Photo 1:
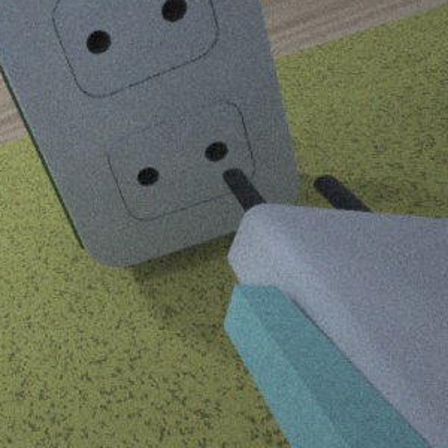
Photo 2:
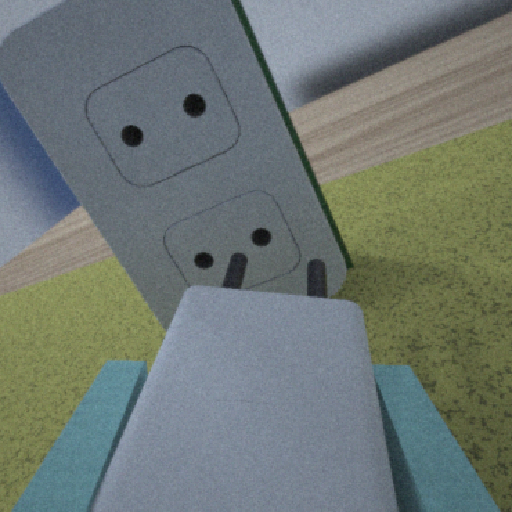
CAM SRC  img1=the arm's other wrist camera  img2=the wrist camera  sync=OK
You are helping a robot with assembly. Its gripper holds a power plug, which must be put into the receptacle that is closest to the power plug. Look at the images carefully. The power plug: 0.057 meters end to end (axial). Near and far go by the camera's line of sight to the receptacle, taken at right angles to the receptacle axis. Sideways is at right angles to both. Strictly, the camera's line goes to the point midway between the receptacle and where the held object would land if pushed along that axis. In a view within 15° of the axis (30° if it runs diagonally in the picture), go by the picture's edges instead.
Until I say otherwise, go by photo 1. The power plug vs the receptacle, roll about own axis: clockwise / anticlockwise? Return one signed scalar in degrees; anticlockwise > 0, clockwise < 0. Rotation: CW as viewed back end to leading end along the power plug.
-25
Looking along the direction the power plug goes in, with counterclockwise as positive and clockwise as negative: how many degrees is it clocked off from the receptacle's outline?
-25°
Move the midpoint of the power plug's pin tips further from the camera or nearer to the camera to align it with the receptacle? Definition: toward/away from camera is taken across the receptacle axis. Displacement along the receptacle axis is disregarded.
nearer
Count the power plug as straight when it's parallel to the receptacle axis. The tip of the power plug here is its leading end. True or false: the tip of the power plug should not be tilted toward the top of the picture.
True
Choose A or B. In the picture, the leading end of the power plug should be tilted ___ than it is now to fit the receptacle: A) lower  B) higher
A
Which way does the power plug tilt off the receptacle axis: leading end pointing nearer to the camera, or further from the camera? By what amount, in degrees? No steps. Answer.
1° further
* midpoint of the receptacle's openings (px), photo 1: [181, 164]
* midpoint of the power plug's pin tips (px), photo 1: [276, 177]
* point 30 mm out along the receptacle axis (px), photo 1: [258, 240]
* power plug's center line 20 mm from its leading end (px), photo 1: [339, 248]
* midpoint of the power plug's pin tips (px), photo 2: [277, 261]
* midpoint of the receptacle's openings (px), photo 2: [232, 249]
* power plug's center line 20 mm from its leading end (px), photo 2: [269, 326]
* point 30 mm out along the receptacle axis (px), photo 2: [222, 319]
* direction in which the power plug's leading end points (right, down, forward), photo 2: [0.15, -0.44, 0.89]
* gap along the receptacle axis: 16.1 mm
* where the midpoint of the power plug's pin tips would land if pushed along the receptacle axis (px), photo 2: [274, 231]
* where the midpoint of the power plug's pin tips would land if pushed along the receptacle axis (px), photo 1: [232, 145]
